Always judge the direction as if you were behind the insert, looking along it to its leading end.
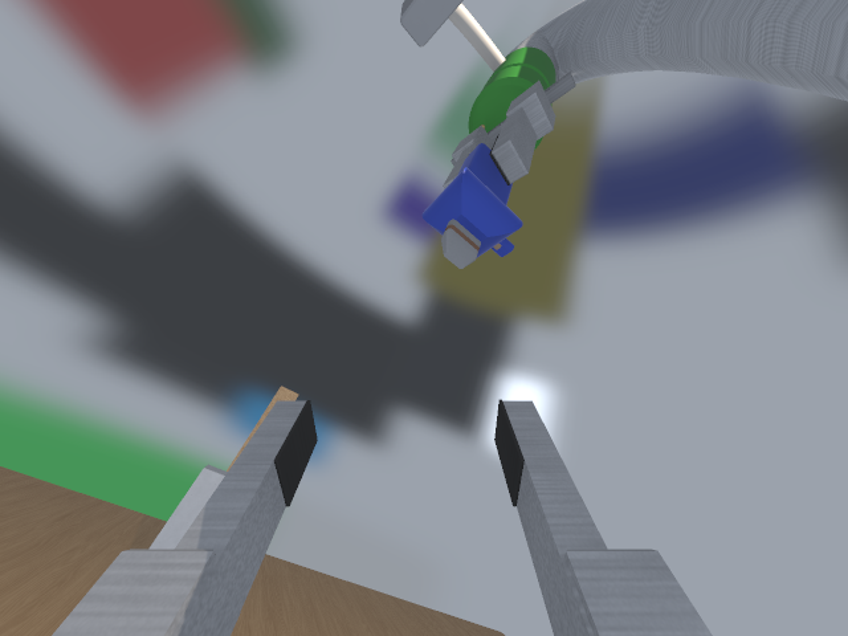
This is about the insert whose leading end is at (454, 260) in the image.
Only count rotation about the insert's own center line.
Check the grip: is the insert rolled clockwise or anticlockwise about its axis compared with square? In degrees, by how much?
12° clockwise
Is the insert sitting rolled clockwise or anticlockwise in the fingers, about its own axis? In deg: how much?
12° clockwise
